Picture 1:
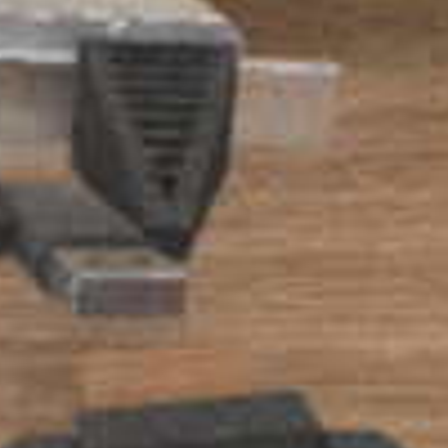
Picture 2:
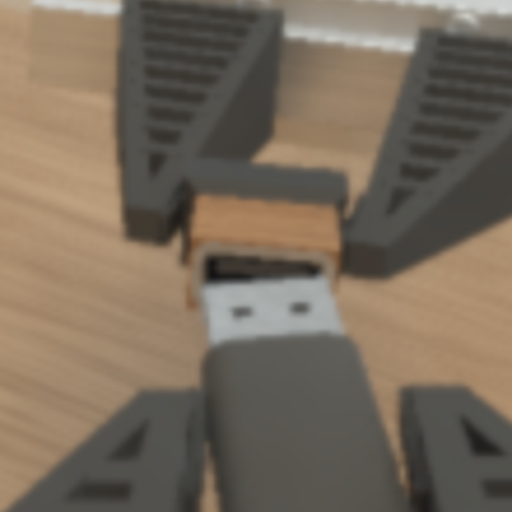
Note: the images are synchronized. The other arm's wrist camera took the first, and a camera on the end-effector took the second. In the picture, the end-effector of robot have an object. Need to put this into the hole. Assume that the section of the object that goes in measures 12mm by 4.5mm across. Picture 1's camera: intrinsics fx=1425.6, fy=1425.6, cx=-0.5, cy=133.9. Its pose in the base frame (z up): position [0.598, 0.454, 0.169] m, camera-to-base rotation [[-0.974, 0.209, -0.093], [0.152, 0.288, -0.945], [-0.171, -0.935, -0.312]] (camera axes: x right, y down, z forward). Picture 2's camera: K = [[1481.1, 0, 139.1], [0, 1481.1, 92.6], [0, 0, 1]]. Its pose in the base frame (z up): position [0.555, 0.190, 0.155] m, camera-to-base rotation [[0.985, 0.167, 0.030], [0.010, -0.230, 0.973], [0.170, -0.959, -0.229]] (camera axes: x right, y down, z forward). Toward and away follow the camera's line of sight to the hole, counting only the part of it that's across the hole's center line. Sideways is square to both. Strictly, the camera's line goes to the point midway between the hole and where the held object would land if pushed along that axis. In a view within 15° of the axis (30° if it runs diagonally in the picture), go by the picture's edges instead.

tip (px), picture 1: (131, 296)
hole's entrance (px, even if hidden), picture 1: (157, 386)
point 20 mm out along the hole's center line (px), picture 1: (124, 307)
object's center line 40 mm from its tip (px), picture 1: (44, 215)
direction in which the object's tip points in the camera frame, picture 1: [0.19, 0.15, -0.97]
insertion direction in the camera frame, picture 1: [0.07, 0.25, -0.97]
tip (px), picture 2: (264, 301)
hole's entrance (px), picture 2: (262, 280)
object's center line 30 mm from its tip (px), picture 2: (309, 494)
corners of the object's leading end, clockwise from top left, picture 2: (201, 285), (327, 276), (327, 317), (203, 326)
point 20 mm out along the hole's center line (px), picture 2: (260, 365)
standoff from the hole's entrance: 0.0138 m
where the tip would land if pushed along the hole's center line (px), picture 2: (265, 247)
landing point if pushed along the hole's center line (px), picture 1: (155, 349)
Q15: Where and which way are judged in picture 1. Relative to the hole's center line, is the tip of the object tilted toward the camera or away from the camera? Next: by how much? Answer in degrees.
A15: toward, 2.3°
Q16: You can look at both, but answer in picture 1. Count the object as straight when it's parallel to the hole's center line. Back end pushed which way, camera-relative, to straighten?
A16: Toward the camera.
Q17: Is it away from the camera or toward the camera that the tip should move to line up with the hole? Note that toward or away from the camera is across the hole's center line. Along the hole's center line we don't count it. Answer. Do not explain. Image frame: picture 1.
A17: away
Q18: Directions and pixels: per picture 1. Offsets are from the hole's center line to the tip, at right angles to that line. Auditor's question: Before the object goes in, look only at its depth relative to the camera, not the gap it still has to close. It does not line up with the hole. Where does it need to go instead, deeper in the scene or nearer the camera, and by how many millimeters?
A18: Deeper in the scene, 3.5 mm
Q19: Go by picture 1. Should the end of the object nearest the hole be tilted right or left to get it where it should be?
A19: left
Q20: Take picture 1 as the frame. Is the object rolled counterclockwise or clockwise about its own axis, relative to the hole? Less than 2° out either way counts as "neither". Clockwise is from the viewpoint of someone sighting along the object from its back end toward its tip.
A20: counterclockwise
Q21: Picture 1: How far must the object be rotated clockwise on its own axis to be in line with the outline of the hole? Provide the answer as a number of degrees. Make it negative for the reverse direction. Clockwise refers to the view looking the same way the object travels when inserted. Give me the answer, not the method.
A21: 7.0
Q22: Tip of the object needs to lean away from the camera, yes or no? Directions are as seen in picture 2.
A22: Yes
